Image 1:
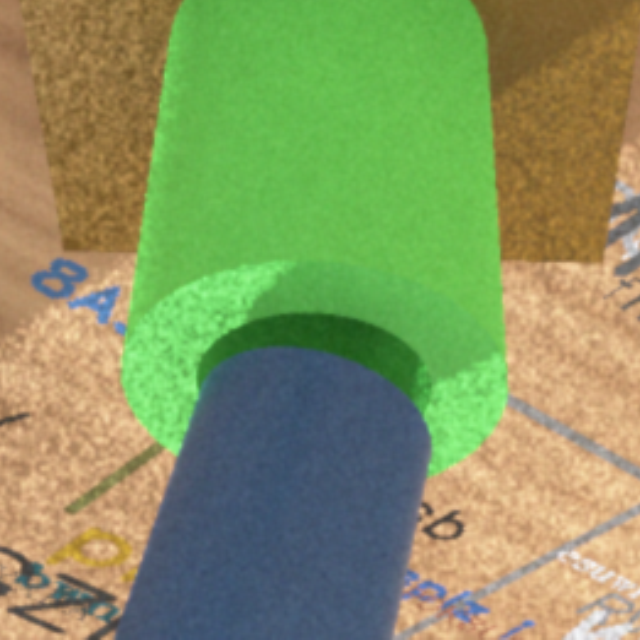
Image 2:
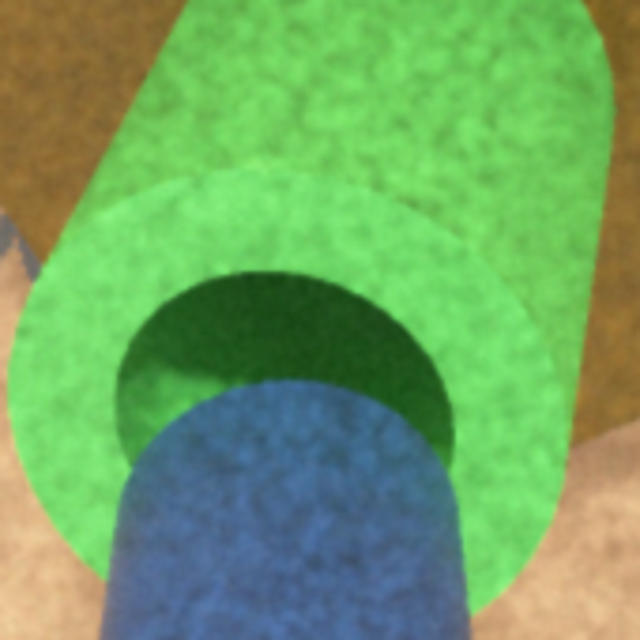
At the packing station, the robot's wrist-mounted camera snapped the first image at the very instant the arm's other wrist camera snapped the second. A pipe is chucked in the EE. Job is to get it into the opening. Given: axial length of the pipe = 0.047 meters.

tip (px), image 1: (313, 427)
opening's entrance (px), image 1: (313, 387)
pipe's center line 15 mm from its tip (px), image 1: (261, 616)
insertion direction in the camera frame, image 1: [0.07, -0.67, 0.74]
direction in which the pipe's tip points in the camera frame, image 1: [0.25, -0.63, 0.74]
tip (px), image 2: (288, 537)
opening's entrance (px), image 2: (282, 423)
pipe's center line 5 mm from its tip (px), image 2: (287, 597)
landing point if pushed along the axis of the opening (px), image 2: (308, 470)
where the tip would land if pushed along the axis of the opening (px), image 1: (316, 363)
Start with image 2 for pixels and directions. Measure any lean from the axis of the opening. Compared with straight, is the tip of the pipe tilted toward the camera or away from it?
The tip is tilted 6° away from the camera.
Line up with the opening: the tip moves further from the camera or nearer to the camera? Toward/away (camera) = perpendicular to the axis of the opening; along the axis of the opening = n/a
nearer
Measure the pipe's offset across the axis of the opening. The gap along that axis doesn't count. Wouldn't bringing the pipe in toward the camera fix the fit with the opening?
Yes
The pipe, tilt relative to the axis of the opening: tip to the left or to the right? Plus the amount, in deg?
left, 9°
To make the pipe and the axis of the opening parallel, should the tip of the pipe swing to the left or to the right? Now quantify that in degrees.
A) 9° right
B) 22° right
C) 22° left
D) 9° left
A
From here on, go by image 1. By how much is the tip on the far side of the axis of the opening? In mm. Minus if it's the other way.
-2.9
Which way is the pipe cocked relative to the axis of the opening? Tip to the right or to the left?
right
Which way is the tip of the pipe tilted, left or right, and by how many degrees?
Right, 11 degrees
